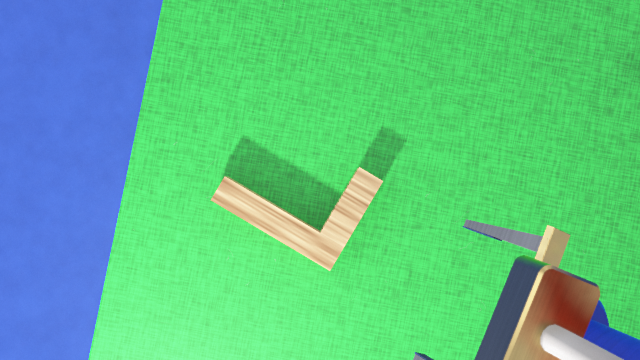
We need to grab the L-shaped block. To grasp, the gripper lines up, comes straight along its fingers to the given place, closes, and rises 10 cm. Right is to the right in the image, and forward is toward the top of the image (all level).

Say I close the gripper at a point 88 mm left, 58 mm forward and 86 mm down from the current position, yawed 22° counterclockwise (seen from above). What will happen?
The fingers miss it, and close on air.
